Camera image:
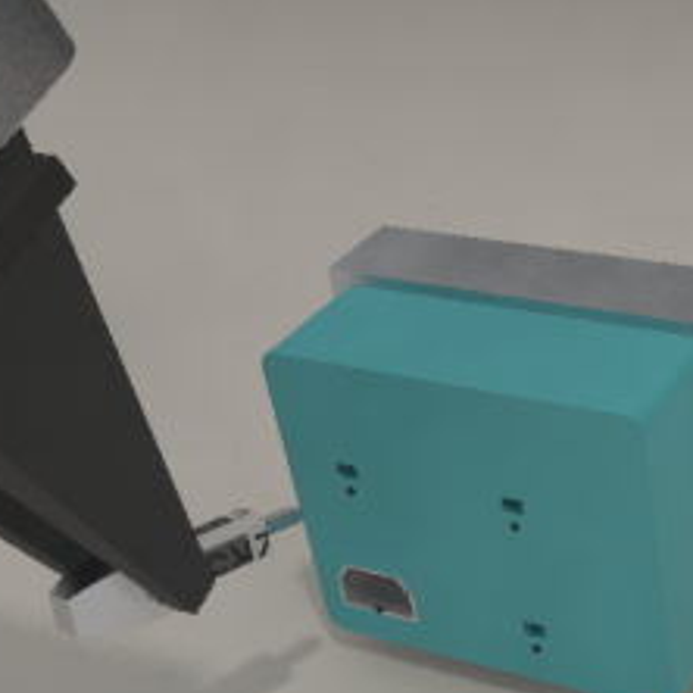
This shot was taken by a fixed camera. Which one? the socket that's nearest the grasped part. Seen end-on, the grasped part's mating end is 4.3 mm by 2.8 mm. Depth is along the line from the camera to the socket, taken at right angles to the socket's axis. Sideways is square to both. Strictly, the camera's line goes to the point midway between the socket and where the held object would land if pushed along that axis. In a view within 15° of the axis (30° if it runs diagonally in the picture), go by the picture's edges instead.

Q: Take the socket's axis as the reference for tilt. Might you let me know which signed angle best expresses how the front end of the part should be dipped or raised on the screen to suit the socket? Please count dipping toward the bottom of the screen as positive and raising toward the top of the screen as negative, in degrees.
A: -18.2°
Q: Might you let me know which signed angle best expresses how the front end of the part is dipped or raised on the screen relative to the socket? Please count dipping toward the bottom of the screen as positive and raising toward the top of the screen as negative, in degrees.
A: +18.2°
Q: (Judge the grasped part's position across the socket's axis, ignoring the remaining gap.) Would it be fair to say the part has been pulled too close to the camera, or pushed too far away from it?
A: pushed
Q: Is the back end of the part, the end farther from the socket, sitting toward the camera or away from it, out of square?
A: Away from it
